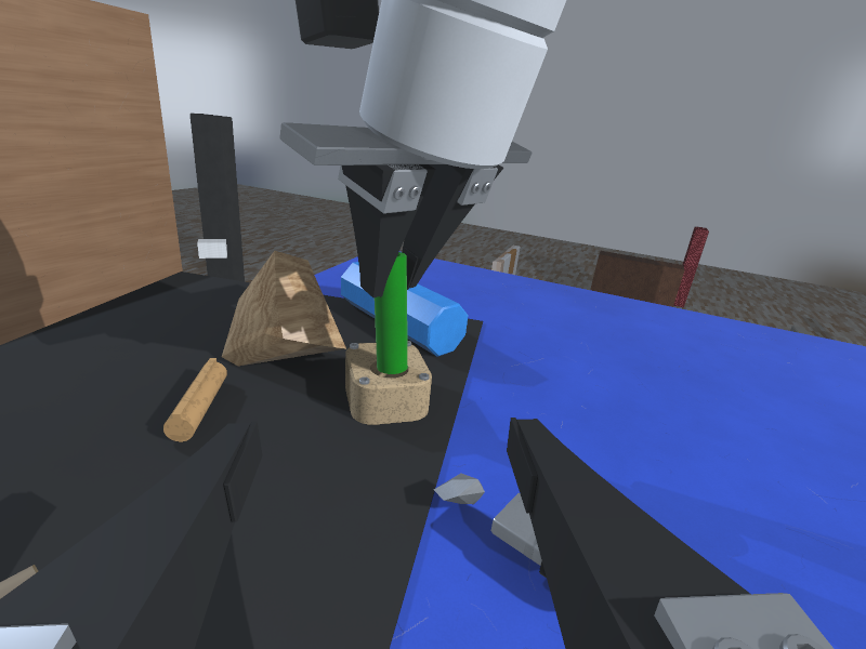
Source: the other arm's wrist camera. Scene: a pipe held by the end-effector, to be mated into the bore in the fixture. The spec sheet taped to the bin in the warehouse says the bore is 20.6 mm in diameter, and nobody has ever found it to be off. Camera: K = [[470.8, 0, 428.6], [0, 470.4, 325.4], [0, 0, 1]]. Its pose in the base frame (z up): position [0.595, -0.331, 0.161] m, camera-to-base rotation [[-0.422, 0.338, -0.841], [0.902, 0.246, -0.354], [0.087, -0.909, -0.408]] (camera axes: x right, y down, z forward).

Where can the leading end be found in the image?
(392, 367)

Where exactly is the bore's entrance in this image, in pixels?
(389, 368)

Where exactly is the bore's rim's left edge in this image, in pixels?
(370, 367)

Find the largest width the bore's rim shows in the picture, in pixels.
39 px

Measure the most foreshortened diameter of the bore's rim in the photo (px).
19 px

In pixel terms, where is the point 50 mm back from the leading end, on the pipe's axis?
(390, 275)

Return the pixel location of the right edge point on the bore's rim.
(408, 369)

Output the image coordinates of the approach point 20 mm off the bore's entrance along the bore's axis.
(391, 334)

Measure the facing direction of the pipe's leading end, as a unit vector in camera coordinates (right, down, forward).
[-0.01, 0.93, 0.37]

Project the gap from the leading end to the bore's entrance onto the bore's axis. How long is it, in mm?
1.7 mm

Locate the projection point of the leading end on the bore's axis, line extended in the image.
(389, 365)

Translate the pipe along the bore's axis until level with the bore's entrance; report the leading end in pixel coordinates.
(392, 369)

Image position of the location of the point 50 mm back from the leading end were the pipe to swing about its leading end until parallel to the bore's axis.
(398, 277)

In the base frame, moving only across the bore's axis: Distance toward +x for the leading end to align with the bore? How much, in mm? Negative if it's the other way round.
-0.8

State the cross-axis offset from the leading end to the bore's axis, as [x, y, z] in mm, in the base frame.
[-0.8, -2.0, 0.0]

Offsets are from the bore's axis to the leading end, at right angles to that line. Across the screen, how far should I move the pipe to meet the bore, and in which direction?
1.4 mm to the left

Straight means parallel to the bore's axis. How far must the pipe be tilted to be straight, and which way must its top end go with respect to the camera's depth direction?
2 degrees, top end toward the camera

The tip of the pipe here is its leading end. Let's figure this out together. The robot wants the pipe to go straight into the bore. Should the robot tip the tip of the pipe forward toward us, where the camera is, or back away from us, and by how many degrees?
Back away from us, 2 degrees.

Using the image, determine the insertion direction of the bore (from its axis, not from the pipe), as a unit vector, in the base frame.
[0.00, 0.00, -1.00]

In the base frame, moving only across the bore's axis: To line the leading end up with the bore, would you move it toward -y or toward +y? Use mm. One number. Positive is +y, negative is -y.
-2.0

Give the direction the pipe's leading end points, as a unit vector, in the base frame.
[0.00, 0.09, -1.00]

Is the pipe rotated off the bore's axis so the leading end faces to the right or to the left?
Right

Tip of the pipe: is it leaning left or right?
Right.
